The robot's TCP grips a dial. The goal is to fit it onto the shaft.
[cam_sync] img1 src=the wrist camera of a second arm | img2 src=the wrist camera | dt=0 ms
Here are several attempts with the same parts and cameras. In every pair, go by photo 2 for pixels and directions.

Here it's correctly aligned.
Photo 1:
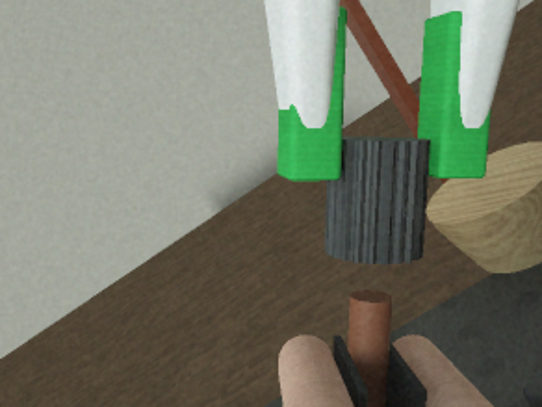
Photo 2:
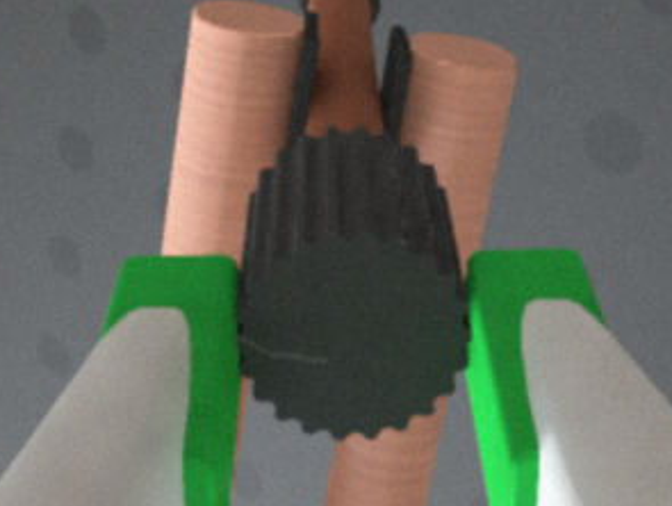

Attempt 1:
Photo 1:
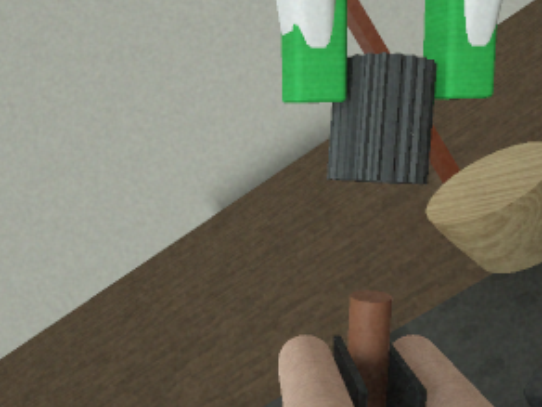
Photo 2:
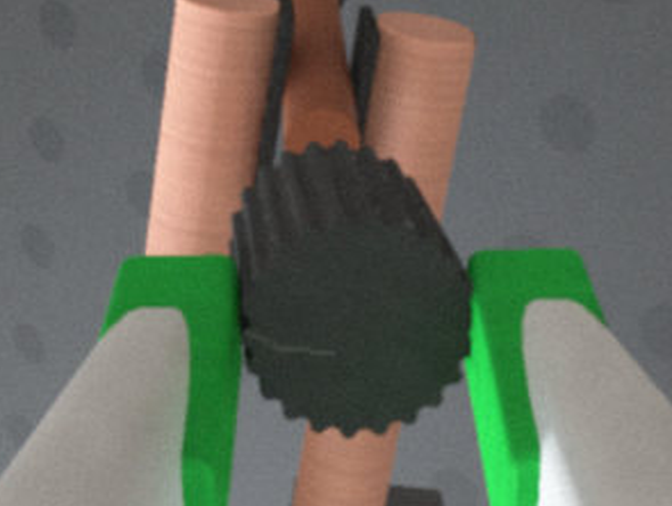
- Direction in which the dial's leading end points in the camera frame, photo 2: [-0.16, -0.29, 0.94]
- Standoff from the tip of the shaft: 24 mm

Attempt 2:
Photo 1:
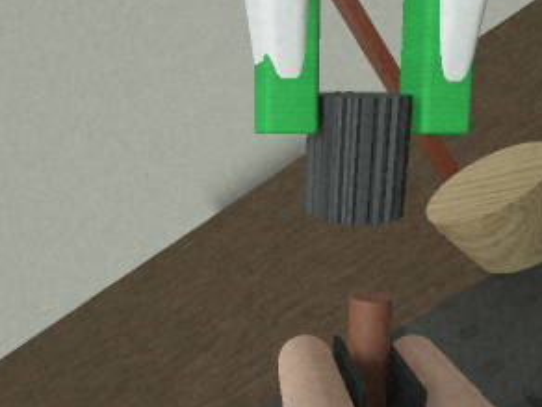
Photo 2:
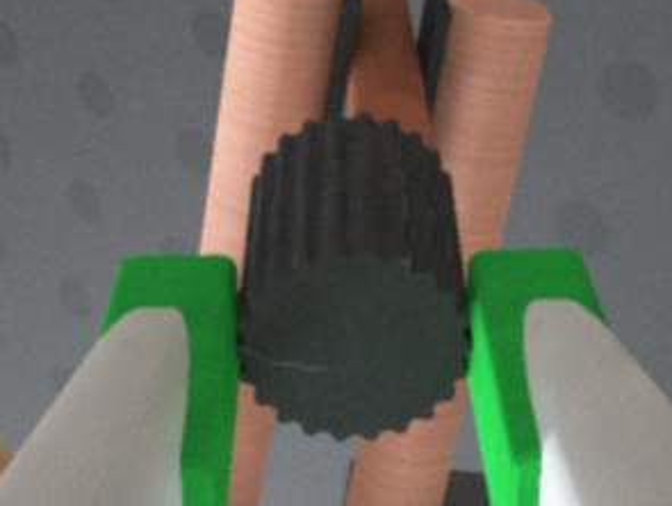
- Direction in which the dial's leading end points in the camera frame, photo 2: [-0.04, -0.52, 0.86]
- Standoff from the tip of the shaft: 18 mm
